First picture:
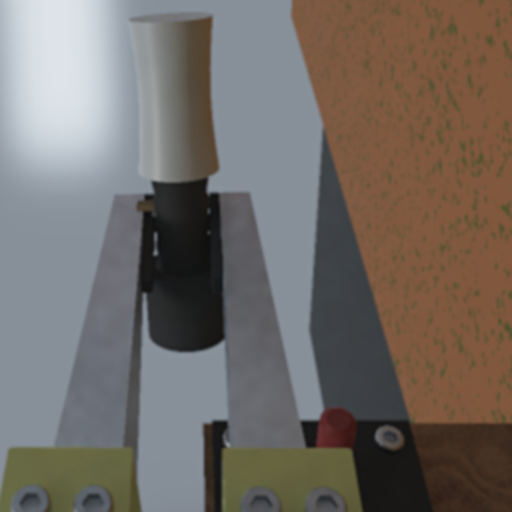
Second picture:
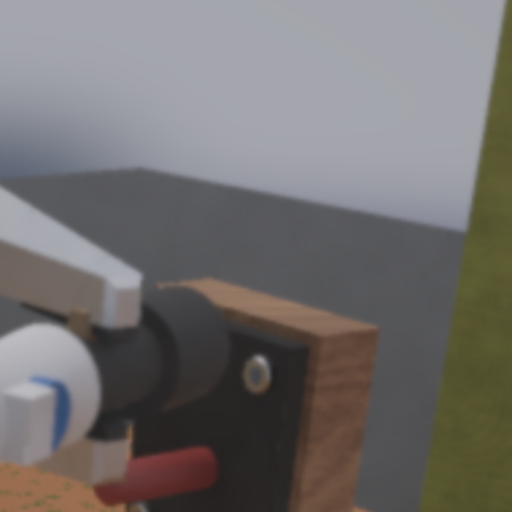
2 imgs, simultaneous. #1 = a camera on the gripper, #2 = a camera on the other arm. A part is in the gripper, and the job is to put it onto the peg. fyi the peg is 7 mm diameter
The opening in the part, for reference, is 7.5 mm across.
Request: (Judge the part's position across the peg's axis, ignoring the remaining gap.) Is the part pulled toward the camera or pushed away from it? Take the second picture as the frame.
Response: pulled
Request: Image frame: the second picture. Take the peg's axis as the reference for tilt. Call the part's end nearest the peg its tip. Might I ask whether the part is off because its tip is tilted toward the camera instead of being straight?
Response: No
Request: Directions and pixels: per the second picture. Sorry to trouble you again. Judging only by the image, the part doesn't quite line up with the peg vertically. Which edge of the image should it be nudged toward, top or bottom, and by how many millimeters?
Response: Bottom, 19.8 mm
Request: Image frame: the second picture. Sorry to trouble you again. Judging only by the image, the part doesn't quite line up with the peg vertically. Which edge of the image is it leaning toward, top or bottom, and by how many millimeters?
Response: Top, 19.8 mm
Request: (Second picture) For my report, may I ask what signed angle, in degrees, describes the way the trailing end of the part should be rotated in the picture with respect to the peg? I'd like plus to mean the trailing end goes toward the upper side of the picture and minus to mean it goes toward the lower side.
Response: +6°
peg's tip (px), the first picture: [338, 418]
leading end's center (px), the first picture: [188, 332]
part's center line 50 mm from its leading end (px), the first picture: [175, 101]
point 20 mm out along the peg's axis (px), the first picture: [347, 350]
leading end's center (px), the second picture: [178, 343]
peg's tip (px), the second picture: [101, 487]
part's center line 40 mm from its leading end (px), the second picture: [29, 392]
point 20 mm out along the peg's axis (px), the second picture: [2, 506]
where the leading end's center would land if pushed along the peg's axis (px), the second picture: [194, 340]
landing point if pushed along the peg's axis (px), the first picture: [189, 342]
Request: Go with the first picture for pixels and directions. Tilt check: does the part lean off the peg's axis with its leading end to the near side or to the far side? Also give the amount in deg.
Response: near side, 20 degrees
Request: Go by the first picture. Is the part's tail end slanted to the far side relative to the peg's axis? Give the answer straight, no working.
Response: yes
